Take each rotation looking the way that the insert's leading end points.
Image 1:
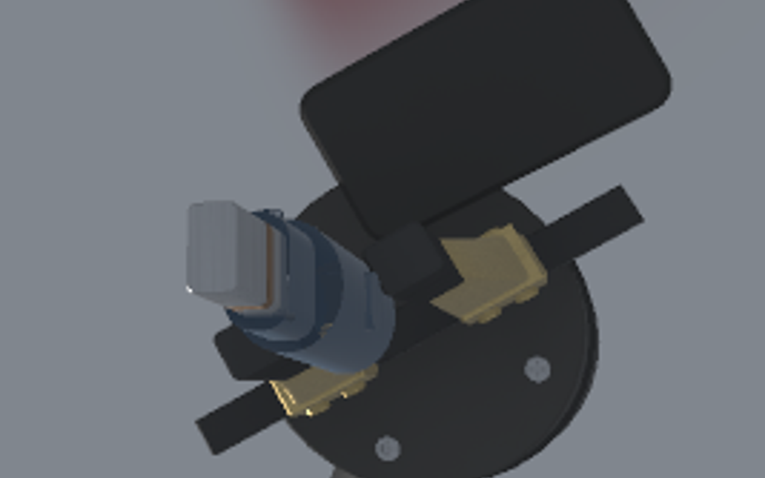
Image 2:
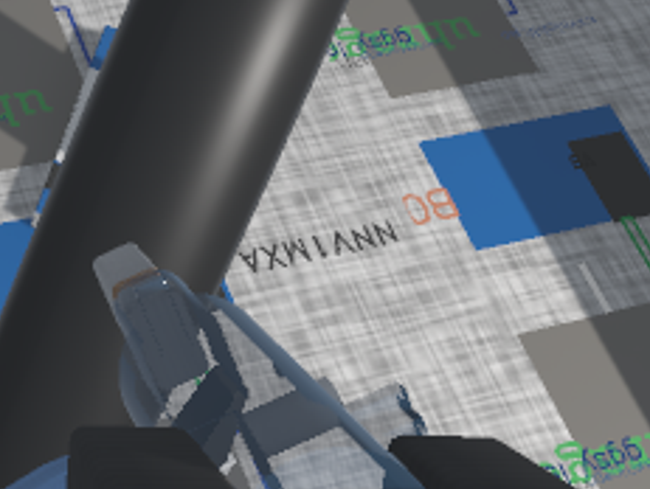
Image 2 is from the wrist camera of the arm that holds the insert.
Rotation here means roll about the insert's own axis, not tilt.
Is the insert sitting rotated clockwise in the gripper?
No
